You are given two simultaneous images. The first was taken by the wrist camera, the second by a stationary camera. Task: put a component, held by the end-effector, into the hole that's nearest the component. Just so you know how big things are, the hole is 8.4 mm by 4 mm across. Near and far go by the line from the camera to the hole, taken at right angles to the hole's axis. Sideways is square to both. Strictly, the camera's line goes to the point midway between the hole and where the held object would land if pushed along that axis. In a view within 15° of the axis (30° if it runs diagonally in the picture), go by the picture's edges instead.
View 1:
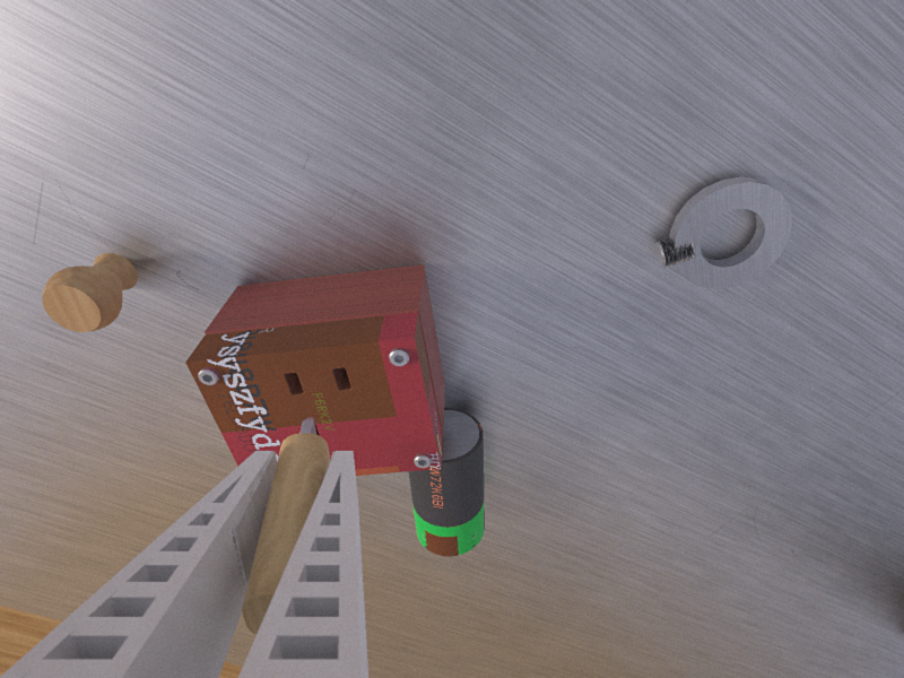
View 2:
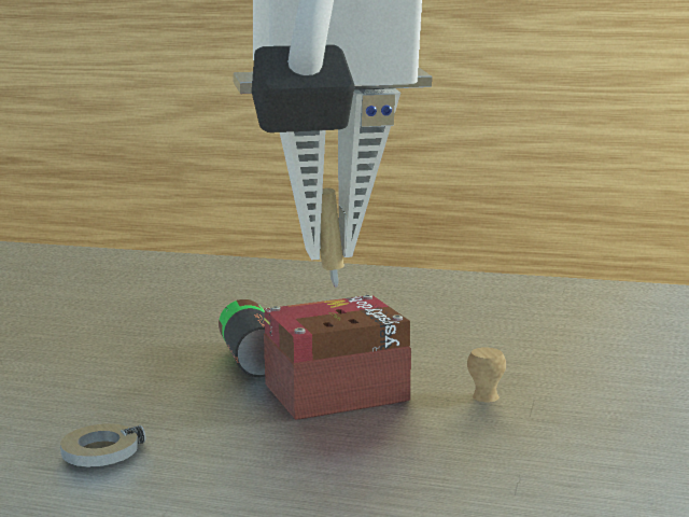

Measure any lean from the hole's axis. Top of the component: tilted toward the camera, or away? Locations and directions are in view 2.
Toward
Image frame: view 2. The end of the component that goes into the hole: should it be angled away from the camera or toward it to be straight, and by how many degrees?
Toward the camera, 3.7°
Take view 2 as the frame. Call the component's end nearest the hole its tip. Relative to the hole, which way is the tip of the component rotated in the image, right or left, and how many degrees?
Right, 5.8 degrees
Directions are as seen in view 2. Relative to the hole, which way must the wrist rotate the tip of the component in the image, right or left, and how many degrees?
Left, 5.8 degrees
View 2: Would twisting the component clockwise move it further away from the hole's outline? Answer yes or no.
Yes
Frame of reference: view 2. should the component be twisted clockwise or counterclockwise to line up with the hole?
counterclockwise
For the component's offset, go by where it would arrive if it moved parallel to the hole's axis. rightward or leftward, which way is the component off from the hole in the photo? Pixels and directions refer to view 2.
rightward
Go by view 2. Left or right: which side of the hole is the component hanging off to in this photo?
right
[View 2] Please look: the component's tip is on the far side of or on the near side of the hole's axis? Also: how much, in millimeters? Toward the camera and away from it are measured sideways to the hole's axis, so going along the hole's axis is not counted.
Near side, 2.3 mm
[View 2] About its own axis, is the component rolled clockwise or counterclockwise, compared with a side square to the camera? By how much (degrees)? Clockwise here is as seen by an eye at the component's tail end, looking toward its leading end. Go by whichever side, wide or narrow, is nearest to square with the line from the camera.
Can't tell exactly from this view: probably between 4.0° counterclockwise and 42.0° counterclockwise. A closer look or another angle would help.
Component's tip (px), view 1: [311, 422]
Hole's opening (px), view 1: [342, 379]
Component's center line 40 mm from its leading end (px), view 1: [289, 548]
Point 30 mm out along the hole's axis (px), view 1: [321, 449]
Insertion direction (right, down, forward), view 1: [0.00, -0.56, 0.83]
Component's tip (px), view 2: [335, 286]
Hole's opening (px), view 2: [328, 324]
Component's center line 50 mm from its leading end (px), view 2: [324, 200]
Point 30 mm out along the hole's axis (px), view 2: [327, 273]
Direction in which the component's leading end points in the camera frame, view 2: [0.11, 0.94, 0.31]
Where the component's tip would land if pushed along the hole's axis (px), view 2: [335, 325]
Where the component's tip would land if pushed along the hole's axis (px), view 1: [328, 371]
